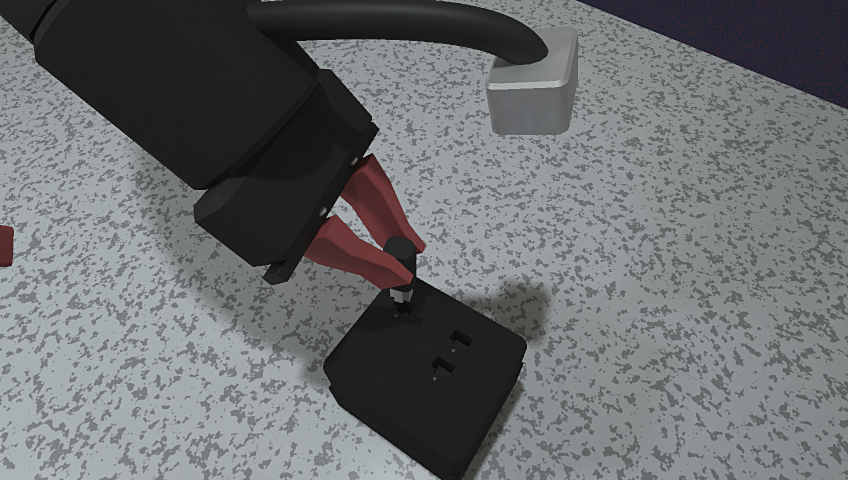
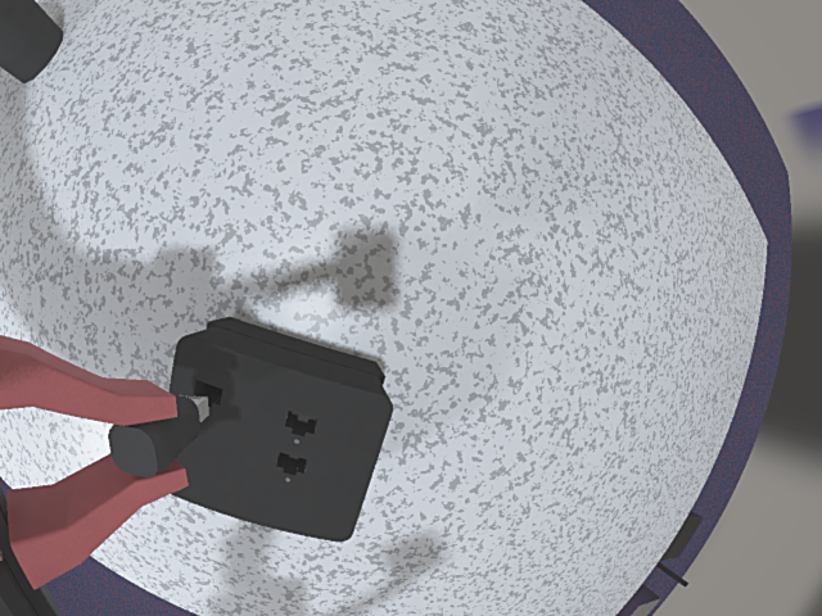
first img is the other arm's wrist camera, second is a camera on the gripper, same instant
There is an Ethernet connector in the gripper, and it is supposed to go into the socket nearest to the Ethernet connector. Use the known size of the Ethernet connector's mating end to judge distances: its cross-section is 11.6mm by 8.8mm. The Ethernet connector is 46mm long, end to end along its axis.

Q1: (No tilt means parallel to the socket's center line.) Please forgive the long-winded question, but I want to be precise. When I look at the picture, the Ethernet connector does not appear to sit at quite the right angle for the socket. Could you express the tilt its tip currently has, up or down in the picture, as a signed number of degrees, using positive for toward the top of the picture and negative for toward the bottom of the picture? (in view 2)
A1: -3.1°
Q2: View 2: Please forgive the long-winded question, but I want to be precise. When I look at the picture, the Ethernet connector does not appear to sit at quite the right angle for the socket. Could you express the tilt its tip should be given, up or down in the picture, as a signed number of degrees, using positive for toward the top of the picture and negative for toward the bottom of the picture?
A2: +3.1°
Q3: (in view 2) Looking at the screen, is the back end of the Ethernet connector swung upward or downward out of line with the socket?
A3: upward
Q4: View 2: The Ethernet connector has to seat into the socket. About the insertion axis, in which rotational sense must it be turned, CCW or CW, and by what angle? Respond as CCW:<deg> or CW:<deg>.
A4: CW:15.2
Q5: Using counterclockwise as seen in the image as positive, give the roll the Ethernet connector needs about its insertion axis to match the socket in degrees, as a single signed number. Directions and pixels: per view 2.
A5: -15.2
